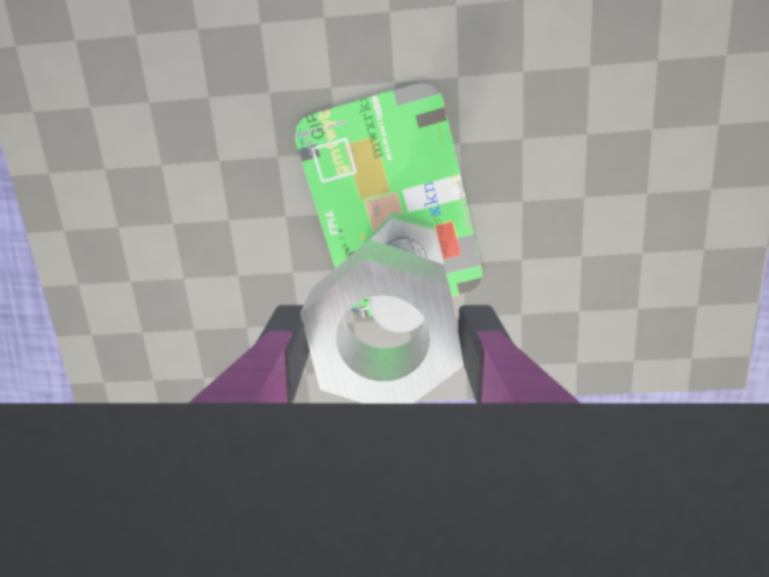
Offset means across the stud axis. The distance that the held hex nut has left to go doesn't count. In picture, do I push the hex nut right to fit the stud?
Yes
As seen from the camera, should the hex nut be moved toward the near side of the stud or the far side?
far
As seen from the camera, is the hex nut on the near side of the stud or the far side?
near
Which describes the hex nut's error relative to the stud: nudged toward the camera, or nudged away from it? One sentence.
It's nudged toward the camera.
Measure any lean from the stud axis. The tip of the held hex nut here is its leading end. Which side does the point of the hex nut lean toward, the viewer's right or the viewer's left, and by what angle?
The viewer's left, 2°
